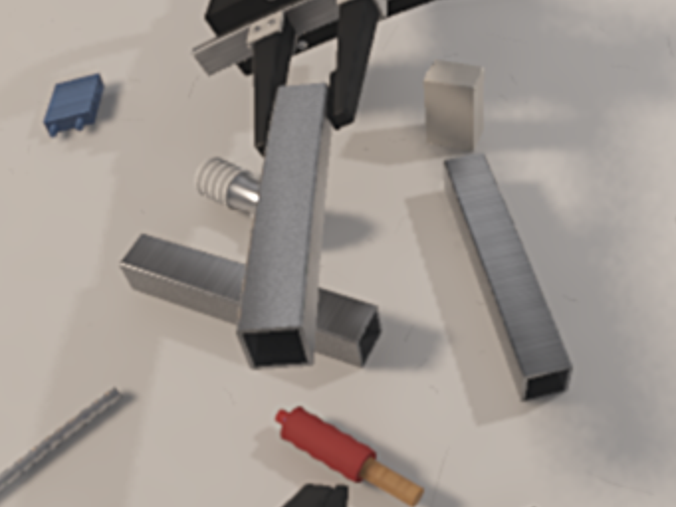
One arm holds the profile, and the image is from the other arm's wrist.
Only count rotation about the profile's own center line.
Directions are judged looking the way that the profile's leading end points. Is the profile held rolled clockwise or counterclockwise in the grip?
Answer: counterclockwise
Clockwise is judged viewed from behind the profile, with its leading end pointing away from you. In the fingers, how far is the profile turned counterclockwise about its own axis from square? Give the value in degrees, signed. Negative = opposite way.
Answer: +20
